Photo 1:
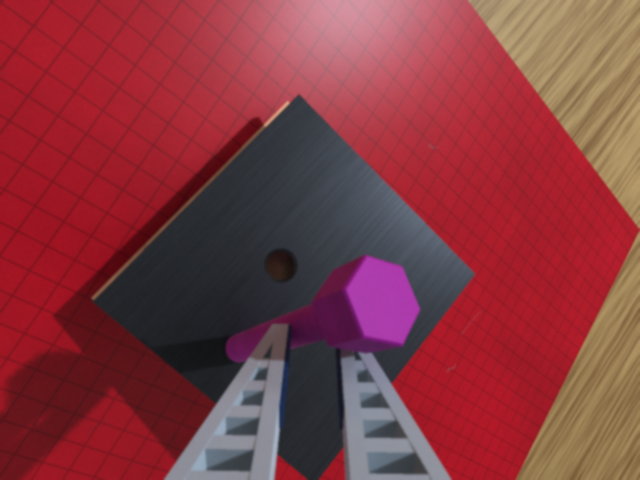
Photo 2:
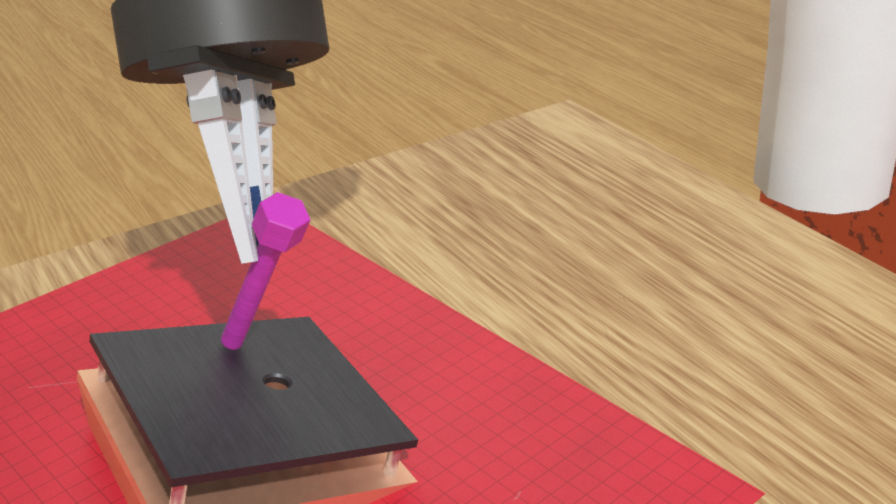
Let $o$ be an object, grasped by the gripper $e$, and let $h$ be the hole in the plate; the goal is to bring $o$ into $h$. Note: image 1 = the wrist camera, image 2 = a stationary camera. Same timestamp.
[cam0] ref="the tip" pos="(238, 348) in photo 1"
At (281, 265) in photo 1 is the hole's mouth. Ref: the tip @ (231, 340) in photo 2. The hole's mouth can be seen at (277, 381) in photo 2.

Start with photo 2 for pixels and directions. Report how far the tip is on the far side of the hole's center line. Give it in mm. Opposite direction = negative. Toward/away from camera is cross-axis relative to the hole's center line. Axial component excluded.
+22.8
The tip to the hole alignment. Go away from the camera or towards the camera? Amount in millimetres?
22.8 mm towards
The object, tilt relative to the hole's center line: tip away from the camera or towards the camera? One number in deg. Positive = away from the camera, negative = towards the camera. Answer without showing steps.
+20
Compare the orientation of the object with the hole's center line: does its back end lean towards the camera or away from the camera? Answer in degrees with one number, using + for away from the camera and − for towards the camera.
-20
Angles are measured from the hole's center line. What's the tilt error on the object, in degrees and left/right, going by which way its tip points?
9° left
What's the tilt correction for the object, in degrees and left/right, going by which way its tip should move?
9° right
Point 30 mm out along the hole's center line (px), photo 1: (301, 265)
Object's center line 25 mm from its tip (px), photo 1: (271, 337)
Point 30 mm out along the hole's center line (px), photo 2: (289, 313)
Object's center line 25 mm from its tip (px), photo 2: (248, 301)
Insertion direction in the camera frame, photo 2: [-0.22, 0.90, 0.38]
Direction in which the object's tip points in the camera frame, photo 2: [-0.38, 0.67, 0.64]
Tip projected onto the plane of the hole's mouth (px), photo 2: (231, 345)
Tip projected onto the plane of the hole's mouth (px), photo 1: (238, 346)
